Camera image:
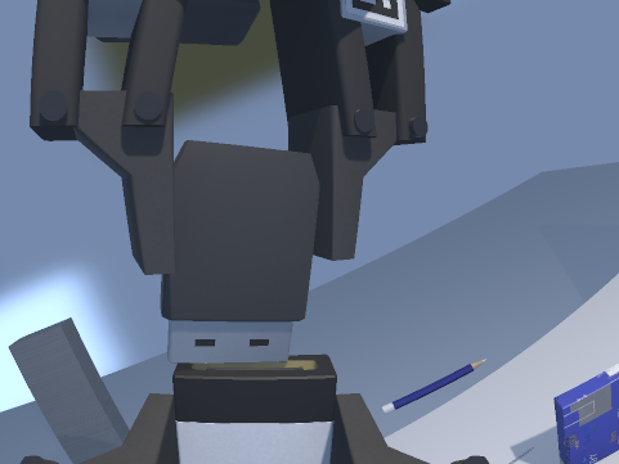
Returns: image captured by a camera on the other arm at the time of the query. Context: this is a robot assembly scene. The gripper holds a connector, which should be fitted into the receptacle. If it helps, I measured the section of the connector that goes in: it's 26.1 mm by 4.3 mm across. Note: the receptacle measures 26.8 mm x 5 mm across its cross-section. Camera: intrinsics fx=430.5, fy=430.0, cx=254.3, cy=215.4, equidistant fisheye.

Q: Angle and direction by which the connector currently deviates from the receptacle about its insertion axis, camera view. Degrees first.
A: 15° counterclockwise
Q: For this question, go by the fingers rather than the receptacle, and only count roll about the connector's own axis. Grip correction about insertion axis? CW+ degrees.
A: -7°
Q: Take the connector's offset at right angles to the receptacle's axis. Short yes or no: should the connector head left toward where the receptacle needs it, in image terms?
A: No
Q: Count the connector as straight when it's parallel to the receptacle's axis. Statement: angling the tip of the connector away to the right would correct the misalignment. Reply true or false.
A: true
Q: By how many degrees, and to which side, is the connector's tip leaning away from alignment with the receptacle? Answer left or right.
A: 5 degrees, left
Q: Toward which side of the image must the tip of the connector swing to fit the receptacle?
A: Right
